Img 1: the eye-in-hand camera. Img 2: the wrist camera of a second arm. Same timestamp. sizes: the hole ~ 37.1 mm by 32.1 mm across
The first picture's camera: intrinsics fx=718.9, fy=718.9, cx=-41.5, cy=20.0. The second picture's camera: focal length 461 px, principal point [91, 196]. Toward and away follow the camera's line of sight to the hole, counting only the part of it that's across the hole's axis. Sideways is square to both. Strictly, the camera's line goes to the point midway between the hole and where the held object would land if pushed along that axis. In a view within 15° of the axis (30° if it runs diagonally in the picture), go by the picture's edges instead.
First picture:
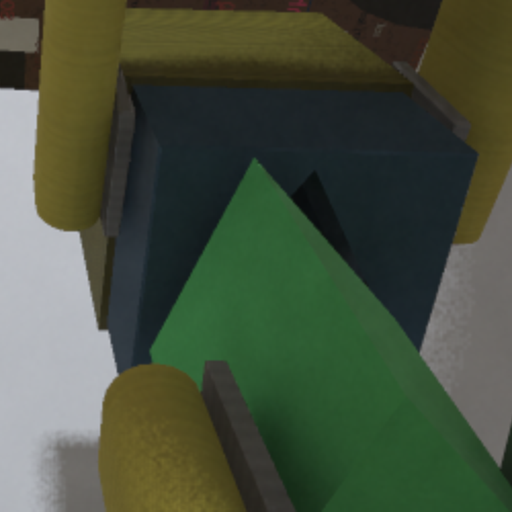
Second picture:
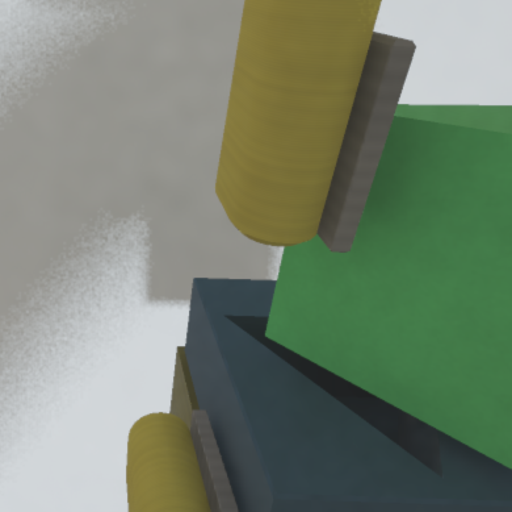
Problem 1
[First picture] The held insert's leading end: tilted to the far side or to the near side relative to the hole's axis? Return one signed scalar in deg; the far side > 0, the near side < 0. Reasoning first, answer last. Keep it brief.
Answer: If it were straight, the held insert would be seen about 43° from end-on
It's seen about 43° from end-on
Its tail end leans 43 - 43 = 0°
Final answer: 0
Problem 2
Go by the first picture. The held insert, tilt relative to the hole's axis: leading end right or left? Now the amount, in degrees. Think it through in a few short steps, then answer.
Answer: Leading end at [265, 280]
30 mm back along its center line: [365, 478]
If it were straight, that would be at [371, 478]
The difference has a component of 4.7 px left
At about 10.03 px/mm, that's 4.7 / 10.03 = 0.5 mm
Its tail end leans asin(0.5 / 30) = 1° that way, so its leading end points right
Final answer: Right, 1°
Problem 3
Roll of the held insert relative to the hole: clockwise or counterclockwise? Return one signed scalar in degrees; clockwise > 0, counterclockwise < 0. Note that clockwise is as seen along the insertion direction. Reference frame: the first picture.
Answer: -13
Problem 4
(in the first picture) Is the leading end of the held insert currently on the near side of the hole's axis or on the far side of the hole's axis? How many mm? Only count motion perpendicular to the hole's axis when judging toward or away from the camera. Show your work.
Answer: The first picture: leading end at [265, 280], hole at [288, 295]
The second picture: leading end at [403, 366], hole at [352, 357]
Let g be the gap along the axis, d the offset away from the first picture's camera, and s the offset to the right in the first picture
s ≈ -1.8 mm
In the first picture it looks -2.9 mm out along the axis: 0.71 g + 0.71 d + 0.01 s = -2.9
In the second picture it looks 6.7 mm across the axis (right is positive): -0.92 d - 0.4 s = 6.7
Solving: g = 2.4 mm, d = -6.5 mm
Final answer: Near side, 6.5 mm
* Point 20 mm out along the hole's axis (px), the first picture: [353, 411]
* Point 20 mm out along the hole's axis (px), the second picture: [382, 248]
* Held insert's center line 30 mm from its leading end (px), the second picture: [469, 181]
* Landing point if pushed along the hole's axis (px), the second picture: [399, 379]
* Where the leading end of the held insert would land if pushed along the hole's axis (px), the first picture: [259, 268]
